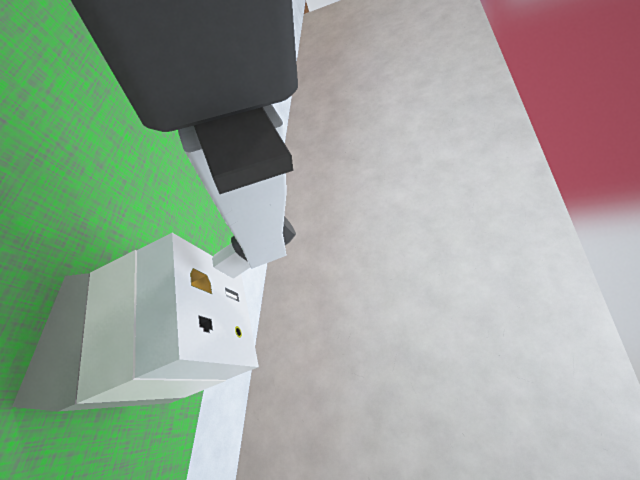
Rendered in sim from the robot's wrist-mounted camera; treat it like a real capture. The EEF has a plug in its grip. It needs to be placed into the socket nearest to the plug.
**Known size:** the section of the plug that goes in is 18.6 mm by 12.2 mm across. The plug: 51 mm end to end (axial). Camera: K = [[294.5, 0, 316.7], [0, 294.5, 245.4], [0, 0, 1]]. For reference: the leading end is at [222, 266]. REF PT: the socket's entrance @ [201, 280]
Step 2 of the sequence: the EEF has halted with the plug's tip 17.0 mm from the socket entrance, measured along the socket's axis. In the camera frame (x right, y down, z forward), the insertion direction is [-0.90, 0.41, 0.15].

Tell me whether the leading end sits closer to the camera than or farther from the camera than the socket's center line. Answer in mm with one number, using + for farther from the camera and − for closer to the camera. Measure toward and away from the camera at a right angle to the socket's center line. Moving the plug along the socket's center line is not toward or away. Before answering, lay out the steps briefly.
Leading end at [222, 266], socket at [201, 280]
Gap along the axis ≈ 17.0 mm
Pushed straight in, it lands at [200, 276]
Its miss has a component of 0.8 px farther from the camera
Scale that way ≈ 0.84 px/mm
Offset = 0.8 / 0.84 = 1.0 mm
So: 1.0

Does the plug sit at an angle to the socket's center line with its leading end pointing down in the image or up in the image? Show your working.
Leading end at [222, 266]
50 mm back along its center line: [284, 223]
If it were straight, that would be at [290, 234]
The difference has a component of 12.0 px up in the image
At about 1.62 px/mm, that's 12.0 / 1.62 = 7.4 mm
Its back end leans asin(7.4 / 50) = 9° that way, so its leading end points down in the image
So: down

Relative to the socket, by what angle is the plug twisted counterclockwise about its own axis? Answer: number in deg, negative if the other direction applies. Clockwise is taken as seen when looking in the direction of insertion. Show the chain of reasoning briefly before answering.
Across its leading end, its midline runs from [211, 260] to [231, 272]
Matched to the socket, that would run from [212, 261] to [231, 270]
So it's rolled about 7° clockwise
So: -7
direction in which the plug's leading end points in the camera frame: [-0.83, 0.54, 0.15]
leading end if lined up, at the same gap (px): [223, 270]
